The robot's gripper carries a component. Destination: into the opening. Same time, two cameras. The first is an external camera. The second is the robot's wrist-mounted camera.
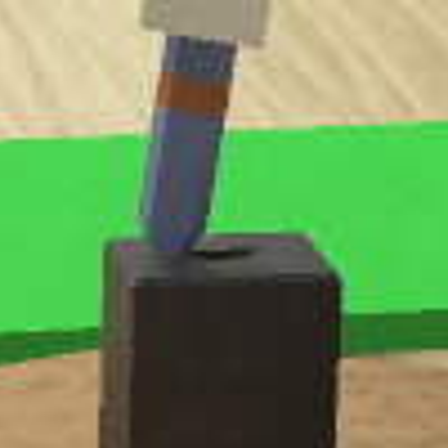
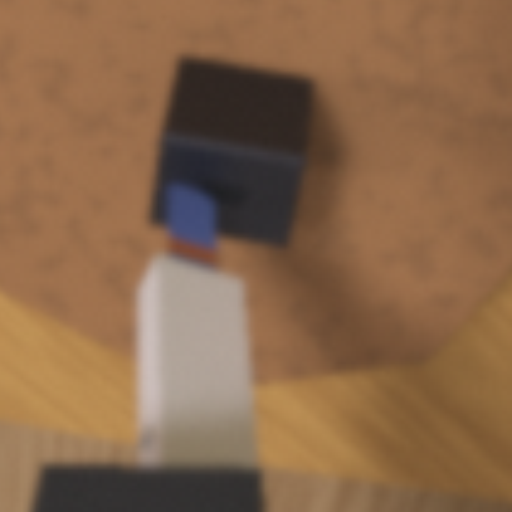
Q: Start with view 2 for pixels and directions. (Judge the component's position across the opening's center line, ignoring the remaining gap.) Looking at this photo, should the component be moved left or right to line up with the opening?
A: It should be moved right.

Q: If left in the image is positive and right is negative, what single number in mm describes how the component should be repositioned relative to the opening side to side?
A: -3.5 mm

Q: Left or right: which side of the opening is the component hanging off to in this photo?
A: left

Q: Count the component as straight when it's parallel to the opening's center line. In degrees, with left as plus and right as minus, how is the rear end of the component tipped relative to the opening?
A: -8°
